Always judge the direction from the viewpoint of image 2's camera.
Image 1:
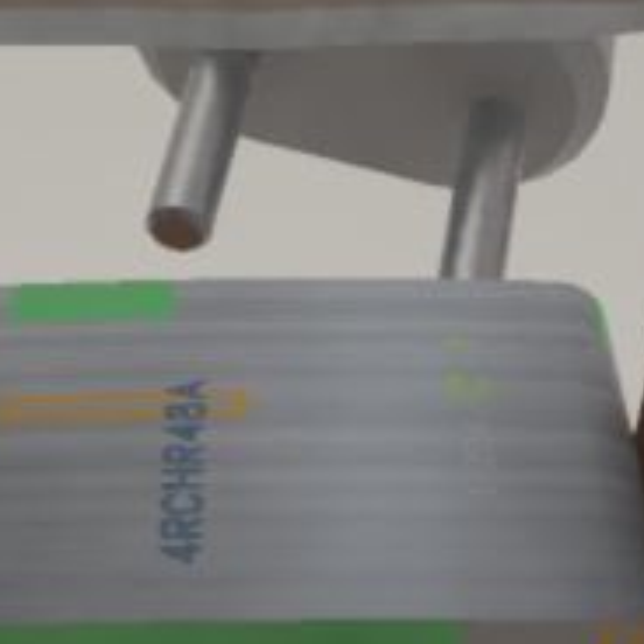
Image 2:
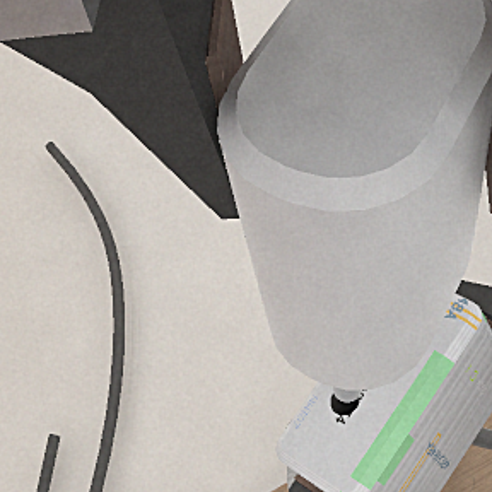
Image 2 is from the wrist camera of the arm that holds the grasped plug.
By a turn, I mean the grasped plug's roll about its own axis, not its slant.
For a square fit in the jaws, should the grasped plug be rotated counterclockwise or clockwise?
Counterclockwise
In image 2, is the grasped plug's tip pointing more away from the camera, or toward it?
Away
